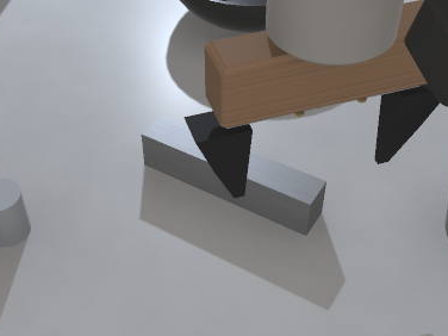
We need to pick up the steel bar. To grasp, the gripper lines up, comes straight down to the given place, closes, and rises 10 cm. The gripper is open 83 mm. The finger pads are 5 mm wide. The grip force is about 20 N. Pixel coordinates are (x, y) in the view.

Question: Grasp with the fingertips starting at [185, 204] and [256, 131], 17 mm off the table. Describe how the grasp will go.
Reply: It's held firmly, and lifts cleanly.
